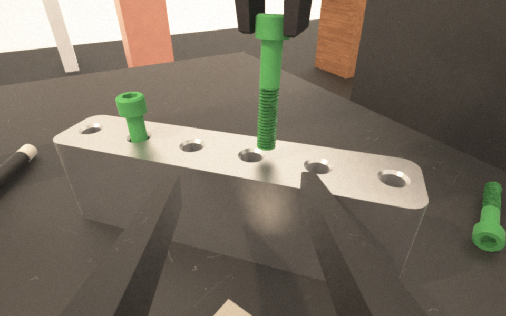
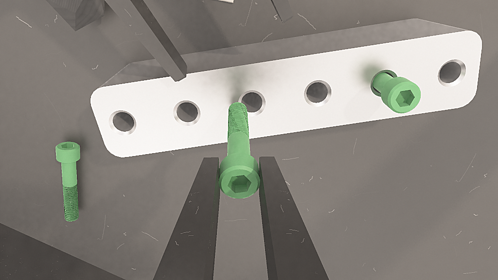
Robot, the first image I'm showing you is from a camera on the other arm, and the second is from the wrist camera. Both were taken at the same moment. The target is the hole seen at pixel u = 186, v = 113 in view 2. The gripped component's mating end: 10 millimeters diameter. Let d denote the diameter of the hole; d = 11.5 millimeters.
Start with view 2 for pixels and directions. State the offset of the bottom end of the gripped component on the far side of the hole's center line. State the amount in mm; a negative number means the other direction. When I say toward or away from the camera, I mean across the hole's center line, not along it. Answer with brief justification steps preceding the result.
View 2: leading end at (237, 110), hole at (186, 113)
View 1: leading end at (266, 147), hole at (318, 165)
Let g be the gap along the axis, d the offset away from view 2's camera, and s the offset to the right in view 2
s ≈ 26.1 mm
In view 2 it looks -10.6 mm out along the axis: 0.37 g + 0.91 d - 0.17 s = -10.6
In view 1 it looks 6.4 mm out along the axis: 0.84 g + 0.49 d + 0.23 s = 6.4
Solving: g = 5.8 mm, d = -9.1 mm
So: -9.1
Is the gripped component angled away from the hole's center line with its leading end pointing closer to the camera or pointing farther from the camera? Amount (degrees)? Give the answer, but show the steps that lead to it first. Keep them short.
Leading end at (237, 110)
50 mm back along its center line: (239, 164)
If it were straight, that would be at (238, 153)
The difference has a component of 11.3 px farther from the camera
At about 2.25 px/mm, that's 11.3 / 2.25 = 5.0 mm
Its tail end leans asin(5.0 / 50) = 6° that way, so its leading end points closer to the camera
So: 6 deg closer
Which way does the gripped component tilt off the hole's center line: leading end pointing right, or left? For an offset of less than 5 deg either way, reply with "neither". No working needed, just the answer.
neither
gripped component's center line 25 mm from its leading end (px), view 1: (268, 100)
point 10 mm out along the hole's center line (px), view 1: (320, 148)
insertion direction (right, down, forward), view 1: [0.01, 0.85, 0.53]
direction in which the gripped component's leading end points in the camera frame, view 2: [-0.04, -0.51, 0.86]
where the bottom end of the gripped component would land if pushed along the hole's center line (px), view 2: (237, 106)
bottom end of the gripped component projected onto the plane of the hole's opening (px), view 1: (265, 156)
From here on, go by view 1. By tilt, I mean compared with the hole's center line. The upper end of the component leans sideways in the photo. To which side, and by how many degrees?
Right, 2°
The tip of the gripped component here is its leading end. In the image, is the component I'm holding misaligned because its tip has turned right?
No
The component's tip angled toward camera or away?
toward
